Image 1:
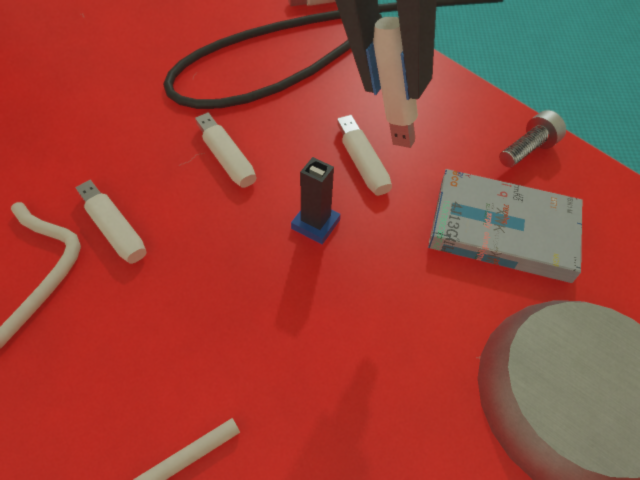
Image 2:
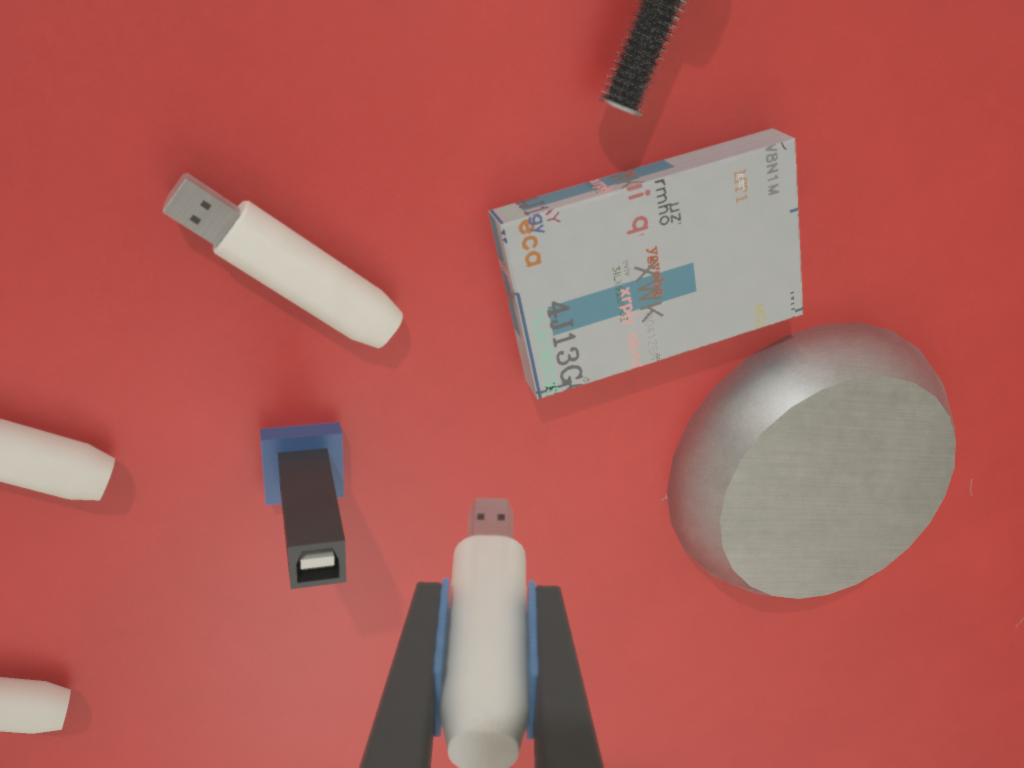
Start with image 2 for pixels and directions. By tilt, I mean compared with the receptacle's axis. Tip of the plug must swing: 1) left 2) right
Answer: 1

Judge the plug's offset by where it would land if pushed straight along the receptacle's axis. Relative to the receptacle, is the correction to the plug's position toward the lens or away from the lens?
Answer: Away from the lens

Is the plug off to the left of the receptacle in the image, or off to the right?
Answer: It's off to the right.

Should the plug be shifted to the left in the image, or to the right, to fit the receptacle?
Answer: It should be shifted to the left.

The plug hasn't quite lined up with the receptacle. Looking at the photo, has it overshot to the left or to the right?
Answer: It has overshot to the right.
